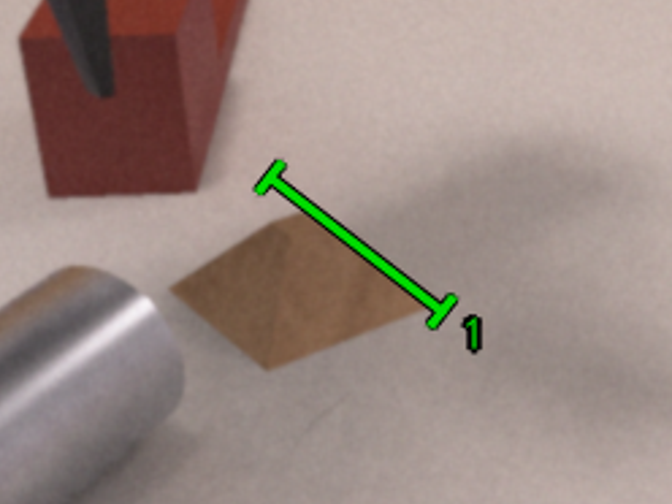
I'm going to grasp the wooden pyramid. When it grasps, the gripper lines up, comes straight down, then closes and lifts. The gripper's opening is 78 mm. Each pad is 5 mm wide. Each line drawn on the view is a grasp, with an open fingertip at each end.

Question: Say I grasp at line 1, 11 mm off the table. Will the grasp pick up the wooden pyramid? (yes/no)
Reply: no
